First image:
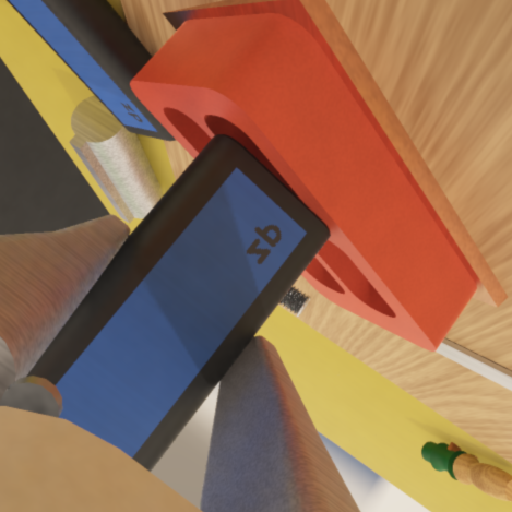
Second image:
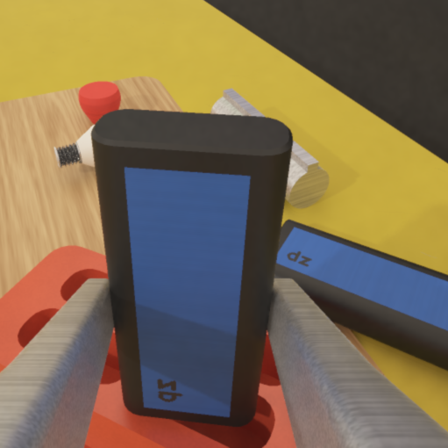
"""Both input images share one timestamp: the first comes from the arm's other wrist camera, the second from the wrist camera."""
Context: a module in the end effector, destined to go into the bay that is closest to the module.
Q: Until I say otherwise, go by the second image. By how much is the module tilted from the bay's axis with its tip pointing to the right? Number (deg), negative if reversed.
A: 0
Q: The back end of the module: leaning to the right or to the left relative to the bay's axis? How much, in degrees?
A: 0°
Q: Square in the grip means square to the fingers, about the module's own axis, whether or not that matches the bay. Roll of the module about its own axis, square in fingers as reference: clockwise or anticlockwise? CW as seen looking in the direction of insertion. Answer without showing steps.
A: clockwise
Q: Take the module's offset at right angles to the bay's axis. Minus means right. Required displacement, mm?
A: -3.9 mm
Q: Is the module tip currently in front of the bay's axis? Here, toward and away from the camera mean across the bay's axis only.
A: no
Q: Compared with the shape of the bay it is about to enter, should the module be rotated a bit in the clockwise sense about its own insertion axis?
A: Yes
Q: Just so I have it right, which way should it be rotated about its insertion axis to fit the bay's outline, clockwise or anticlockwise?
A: Clockwise
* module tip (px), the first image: (273, 185)
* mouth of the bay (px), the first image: (263, 173)
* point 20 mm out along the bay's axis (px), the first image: (210, 238)
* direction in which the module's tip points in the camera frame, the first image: [0.62, -0.76, 0.21]
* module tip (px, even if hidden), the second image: (189, 398)
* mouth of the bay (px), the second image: (203, 401)
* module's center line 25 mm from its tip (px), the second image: (189, 339)
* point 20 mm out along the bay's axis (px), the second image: (204, 355)
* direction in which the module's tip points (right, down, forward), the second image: [0.00, 0.83, 0.56]
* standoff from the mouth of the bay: 0.2 mm
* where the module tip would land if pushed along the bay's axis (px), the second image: (189, 398)
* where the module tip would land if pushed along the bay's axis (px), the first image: (274, 184)
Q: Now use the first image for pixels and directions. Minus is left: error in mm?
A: 3.7 mm
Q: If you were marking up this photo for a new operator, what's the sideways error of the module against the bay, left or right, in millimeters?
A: Right, 3.7 mm
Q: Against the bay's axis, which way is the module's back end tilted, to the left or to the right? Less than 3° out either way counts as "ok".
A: ok
